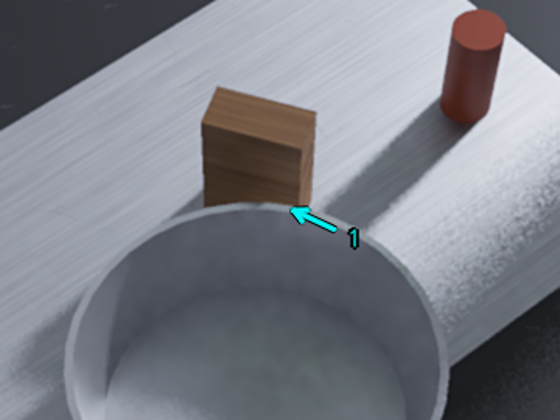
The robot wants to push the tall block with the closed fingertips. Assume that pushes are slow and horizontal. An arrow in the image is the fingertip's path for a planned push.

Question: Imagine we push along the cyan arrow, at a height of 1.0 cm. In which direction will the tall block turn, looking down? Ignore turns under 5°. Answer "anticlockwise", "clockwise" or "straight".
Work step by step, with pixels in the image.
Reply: The push goes from [334, 229] to [293, 210].
In the image, it goes mostly left.
The center of mass is at [258, 162]. Projected to the push's height, it's at [258, 193].
The push's line passes through the center of mass.
Pushing left, through the center of mass, slides it with almost no turn.
Answer: straight
